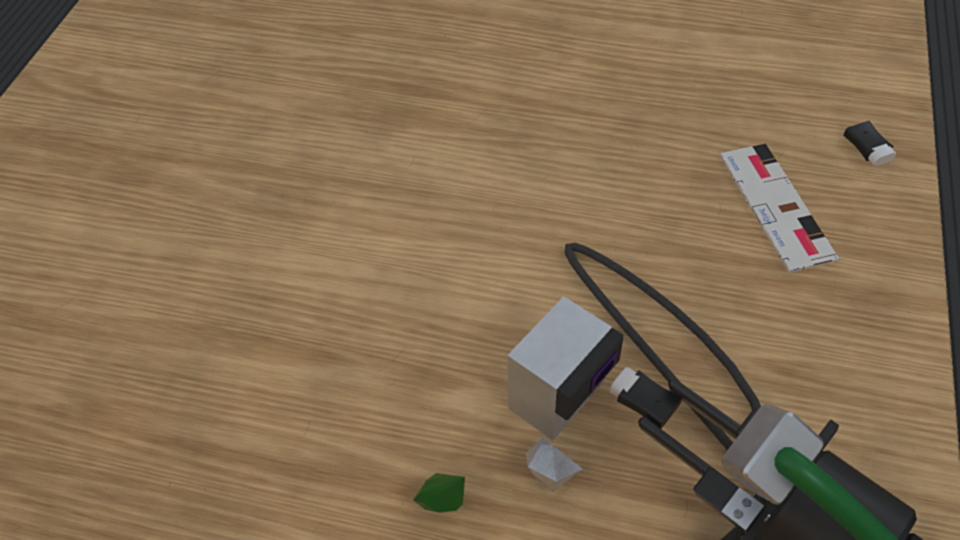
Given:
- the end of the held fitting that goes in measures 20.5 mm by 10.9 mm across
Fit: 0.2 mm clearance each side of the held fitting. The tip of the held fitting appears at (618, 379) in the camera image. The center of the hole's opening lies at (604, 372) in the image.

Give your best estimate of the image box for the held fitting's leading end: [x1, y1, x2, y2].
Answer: [609, 367, 627, 391]

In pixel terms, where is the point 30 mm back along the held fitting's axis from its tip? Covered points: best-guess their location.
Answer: (659, 405)

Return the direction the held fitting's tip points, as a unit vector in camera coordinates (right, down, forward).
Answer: [-0.77, -0.49, 0.41]

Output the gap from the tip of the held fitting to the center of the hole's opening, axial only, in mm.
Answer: 8.3 mm

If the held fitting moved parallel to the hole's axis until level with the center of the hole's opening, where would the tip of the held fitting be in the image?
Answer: (607, 372)

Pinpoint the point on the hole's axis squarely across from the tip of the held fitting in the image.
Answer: (615, 380)

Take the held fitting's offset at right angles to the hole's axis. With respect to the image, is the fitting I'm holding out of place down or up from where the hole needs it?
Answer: up

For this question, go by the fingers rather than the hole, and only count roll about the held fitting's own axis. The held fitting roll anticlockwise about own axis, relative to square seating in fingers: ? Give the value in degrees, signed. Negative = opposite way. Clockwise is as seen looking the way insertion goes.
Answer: -21

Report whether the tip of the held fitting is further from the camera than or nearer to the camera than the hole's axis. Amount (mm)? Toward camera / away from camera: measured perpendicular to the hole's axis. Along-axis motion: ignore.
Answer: Can't tell exactly from this view: probably between 2.0 mm nearer and 9.0 mm further. A closer look or another angle would help.
